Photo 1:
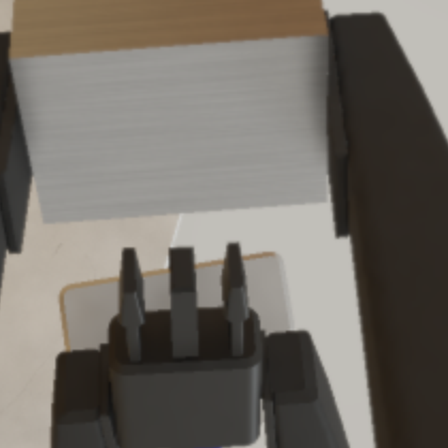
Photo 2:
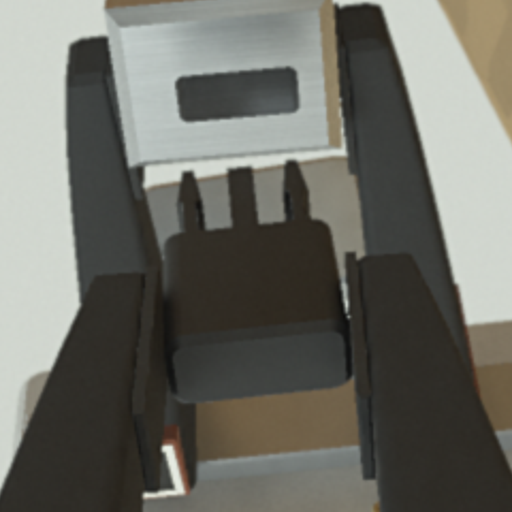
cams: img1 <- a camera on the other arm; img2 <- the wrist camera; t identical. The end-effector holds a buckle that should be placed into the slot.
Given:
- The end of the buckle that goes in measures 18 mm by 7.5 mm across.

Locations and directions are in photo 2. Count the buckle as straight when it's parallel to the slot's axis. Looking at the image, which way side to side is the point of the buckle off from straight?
Left

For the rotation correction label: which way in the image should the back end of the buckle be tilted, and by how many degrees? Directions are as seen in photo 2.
Left, 2°

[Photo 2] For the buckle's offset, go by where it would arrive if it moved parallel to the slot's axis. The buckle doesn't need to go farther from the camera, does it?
No, it doesn't.

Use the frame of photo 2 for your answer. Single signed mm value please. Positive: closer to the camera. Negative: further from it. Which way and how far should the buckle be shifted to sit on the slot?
2.6
